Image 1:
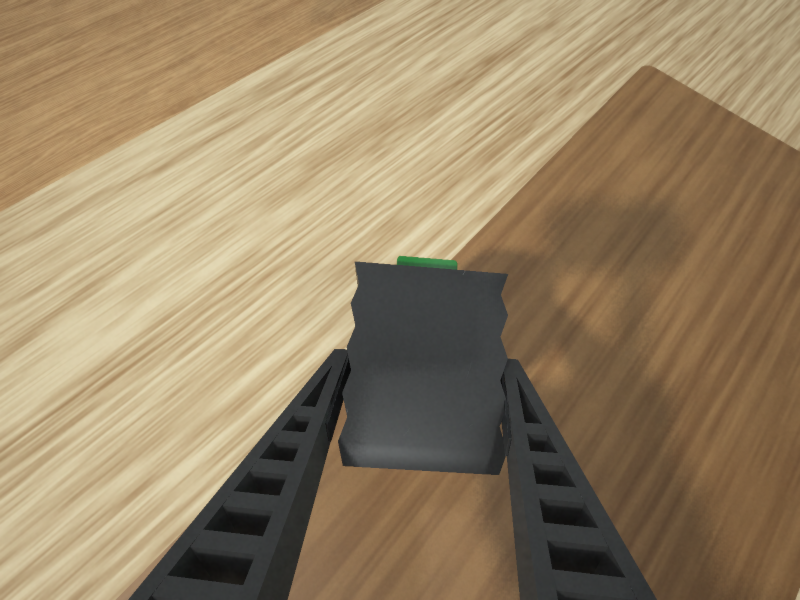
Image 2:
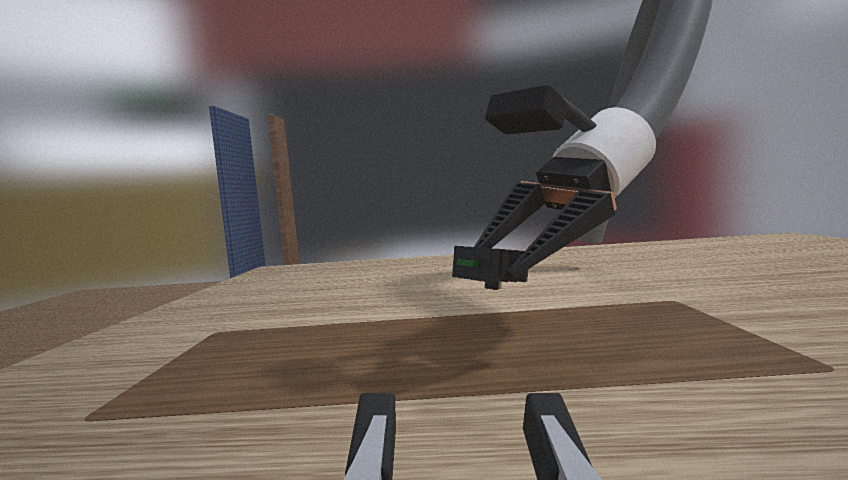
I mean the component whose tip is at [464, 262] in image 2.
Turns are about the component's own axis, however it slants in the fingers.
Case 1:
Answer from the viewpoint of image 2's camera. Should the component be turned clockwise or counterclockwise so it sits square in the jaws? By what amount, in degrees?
clockwise, 10°

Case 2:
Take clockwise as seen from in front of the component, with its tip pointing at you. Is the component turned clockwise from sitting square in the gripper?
no
